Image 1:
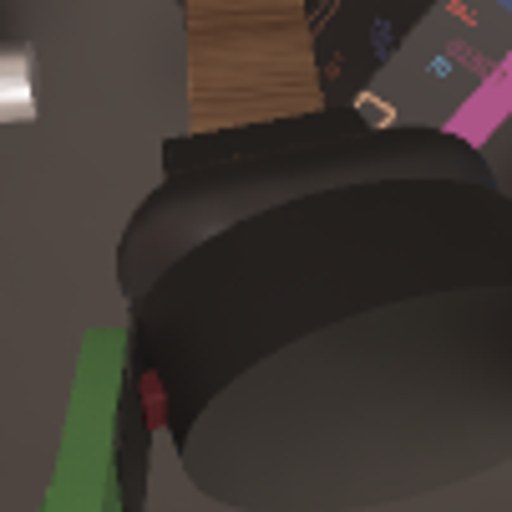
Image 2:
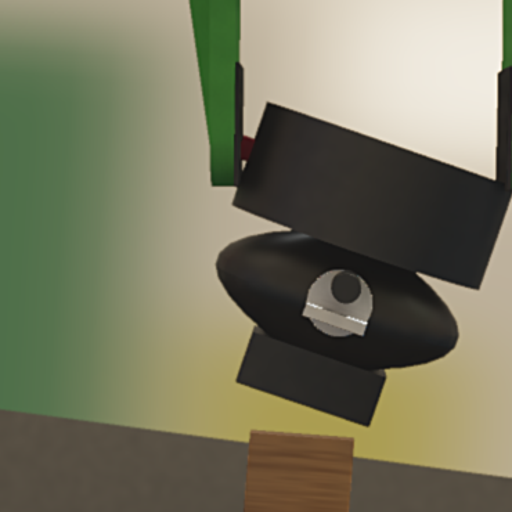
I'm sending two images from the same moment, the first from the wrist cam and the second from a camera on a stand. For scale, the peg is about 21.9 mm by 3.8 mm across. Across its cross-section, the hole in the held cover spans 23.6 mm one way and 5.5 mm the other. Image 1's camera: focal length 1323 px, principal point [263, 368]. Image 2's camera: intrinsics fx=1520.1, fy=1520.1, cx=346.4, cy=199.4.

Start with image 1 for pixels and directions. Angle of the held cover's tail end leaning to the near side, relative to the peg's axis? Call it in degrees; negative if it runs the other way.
-2
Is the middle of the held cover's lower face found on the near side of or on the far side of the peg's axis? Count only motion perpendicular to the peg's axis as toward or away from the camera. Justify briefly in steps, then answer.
Image 1: leading end at [260, 155], peg at [262, 164]
Image 2: leading end at [302, 400], peg at [302, 435]
Let g be the gap along the axis, d the offset away from image 1's camera, and s the offset to the right in image 1
s ≈ -0.1 mm
In image 1 it looks -1.4 mm out along the axis: 0.52 g + 0.85 d = -1.4
In image 2 it looks 7.2 mm out along the axis: 0.98 g - 0.18 d + 0.01 s = 7.2
Solving: g = 6.3 mm, d = -5.5 mm
Answer: Near side
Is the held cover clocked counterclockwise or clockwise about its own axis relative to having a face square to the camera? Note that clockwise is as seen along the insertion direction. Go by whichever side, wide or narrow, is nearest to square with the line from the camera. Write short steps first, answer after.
Across its leading end, its midline runs from [163, 174] to [354, 137]
Square to the camera, that would run from [175, 209] to [345, 101]
So it's rolled about 25° clockwise
Answer: Clockwise
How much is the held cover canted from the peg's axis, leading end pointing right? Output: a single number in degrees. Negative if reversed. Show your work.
Leading end at [260, 155]
50 mm back along its center line: [386, 364]
If it were straight, that would be at [285, 374]
The difference has a component of 102.8 px right
At about 8.28 px/mm, that's 102.8 / 8.28 = 12.4 mm
Its tail end leans asin(12.4 / 50) = 14° that way, so its leading end points left
Answer: -14
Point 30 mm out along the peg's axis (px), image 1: [275, 280]
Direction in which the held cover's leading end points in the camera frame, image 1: [-0.31, -0.62, 0.72]
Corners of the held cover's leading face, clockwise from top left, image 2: [237, 373], [367, 418], [369, 428], [234, 382]
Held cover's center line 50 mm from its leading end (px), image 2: [379, 178]
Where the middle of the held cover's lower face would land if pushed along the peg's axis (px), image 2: [300, 430]
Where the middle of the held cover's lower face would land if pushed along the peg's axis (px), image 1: [257, 133]
